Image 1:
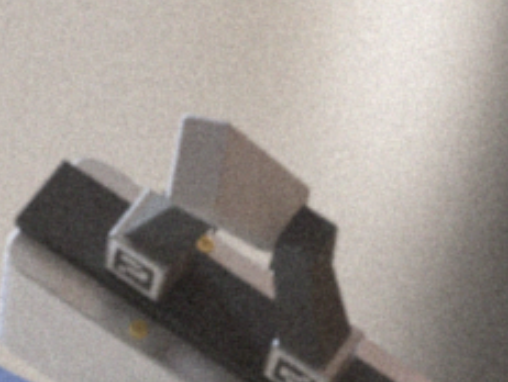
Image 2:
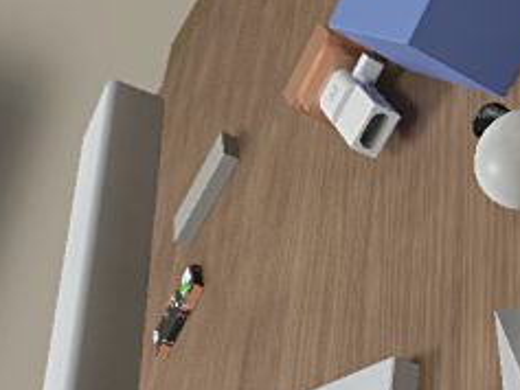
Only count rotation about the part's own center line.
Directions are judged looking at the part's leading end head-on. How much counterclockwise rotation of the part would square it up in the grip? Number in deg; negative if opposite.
-23
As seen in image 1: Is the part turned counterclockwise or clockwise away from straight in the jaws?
counterclockwise
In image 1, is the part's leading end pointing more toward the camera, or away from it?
toward
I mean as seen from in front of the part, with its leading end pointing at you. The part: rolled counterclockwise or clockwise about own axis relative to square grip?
counterclockwise
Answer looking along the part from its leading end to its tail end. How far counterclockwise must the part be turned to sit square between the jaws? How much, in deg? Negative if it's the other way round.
-23
